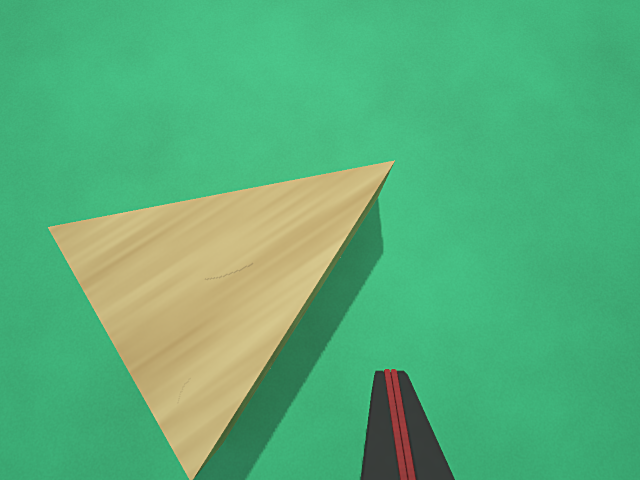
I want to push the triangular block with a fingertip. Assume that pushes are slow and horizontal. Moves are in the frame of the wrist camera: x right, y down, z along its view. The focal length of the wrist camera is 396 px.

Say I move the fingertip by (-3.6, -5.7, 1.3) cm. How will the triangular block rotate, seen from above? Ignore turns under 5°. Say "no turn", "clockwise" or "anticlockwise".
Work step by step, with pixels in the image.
The push goes from (388, 377) to (264, 177).
In the image, it goes mostly up.
The center of mass is at (228, 286). Projected to the push's height, it's at (222, 283).
The push's line passes right of the center of mass.
Pushing up, right of the center of mass, turns it counterclockwise.
Answer: anticlockwise

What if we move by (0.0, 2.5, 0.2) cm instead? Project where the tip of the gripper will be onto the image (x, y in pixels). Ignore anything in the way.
(387, 463)

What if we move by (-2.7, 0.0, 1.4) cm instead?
(294, 362)
